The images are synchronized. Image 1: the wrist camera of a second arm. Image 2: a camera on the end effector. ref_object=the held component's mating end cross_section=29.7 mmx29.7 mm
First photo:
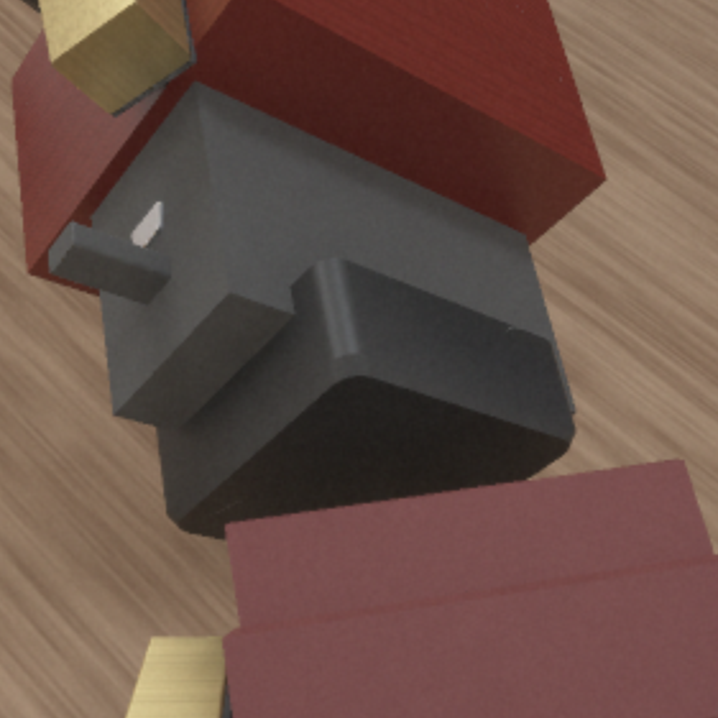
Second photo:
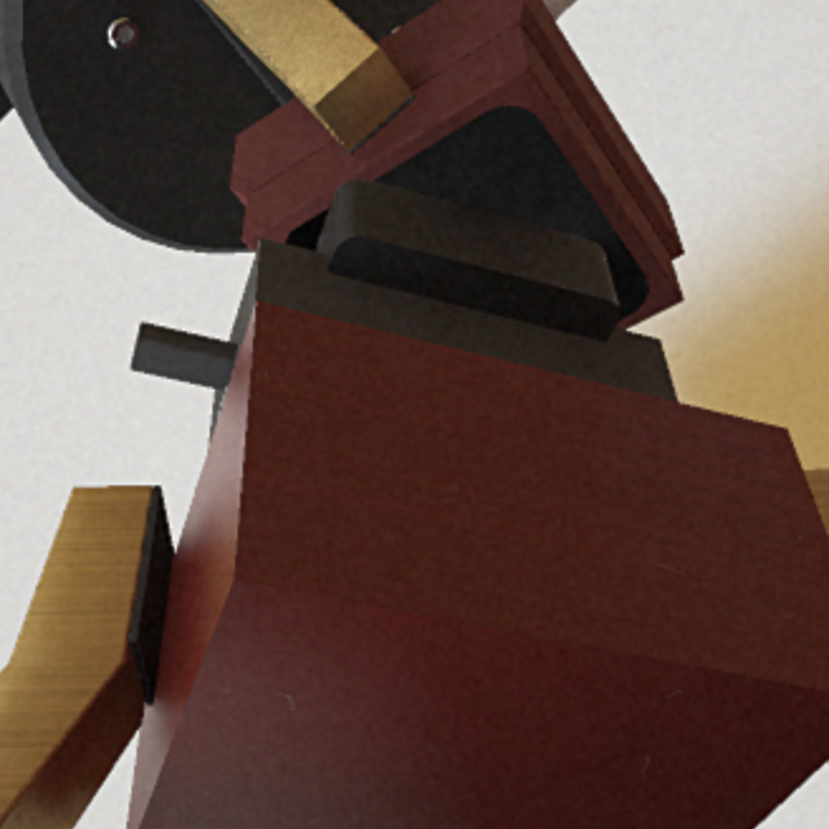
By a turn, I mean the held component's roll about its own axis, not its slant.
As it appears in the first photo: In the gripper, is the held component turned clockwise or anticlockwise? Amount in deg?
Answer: anticlockwise, 19 deg
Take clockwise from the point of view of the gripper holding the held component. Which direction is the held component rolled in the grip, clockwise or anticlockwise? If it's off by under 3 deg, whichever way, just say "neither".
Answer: clockwise
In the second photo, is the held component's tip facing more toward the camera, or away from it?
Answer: away
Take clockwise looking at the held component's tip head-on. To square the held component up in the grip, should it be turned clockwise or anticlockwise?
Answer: clockwise
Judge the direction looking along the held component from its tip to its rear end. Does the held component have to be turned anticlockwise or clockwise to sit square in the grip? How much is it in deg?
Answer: clockwise, 19 deg
